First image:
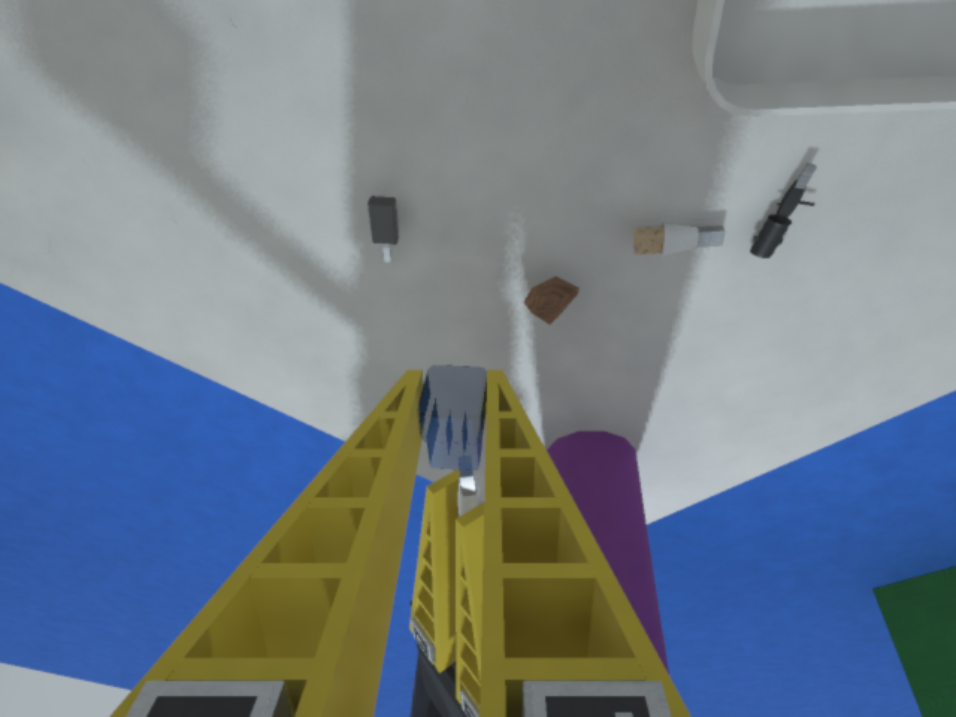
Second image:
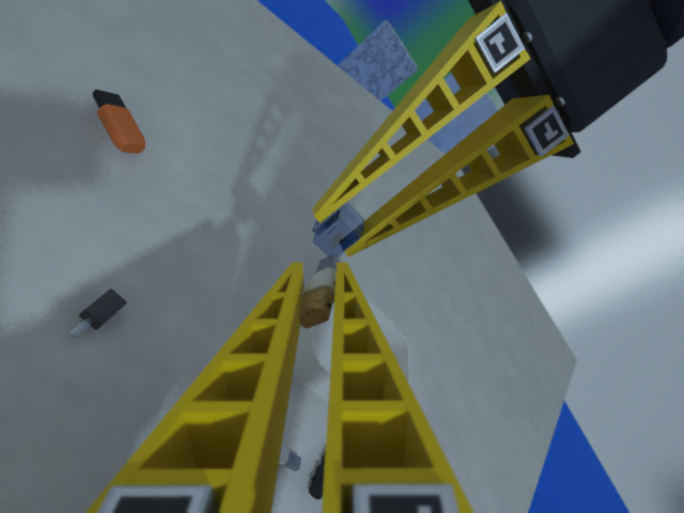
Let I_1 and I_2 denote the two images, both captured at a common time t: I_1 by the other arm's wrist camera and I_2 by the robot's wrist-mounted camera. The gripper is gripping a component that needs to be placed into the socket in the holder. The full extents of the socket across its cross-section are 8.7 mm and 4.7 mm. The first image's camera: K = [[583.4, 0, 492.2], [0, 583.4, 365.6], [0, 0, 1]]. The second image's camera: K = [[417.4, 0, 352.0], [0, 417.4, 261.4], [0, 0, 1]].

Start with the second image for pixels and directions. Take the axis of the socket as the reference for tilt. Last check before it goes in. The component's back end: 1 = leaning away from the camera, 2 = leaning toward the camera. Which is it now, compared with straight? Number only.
1
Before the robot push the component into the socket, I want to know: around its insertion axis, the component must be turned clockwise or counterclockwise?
Counterclockwise
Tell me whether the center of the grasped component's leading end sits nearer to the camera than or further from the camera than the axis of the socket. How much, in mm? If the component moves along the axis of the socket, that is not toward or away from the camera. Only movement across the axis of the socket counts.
4 mm further
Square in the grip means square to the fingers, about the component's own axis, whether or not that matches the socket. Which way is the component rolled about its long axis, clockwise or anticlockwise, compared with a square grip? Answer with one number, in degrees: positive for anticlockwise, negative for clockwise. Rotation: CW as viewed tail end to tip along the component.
31
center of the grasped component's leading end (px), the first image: (465, 466)
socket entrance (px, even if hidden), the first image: (458, 446)
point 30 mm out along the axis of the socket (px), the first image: (463, 506)
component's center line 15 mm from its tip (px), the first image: (468, 490)
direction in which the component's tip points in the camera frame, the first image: [-0.04, -0.68, -0.74]
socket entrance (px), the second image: (336, 240)
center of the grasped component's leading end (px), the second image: (330, 260)
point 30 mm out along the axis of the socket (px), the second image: (332, 271)
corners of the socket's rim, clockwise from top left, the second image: (326, 242), (339, 231), (346, 238), (333, 249)
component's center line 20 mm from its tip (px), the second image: (322, 286)
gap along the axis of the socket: 14 mm
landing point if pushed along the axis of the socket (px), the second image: (332, 246)
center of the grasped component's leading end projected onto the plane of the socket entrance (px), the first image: (463, 437)
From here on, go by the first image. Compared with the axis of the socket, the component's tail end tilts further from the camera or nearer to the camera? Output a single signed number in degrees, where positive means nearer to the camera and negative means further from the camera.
-7
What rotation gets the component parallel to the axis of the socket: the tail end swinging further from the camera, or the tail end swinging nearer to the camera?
nearer
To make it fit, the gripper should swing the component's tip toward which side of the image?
Right
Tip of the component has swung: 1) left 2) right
1
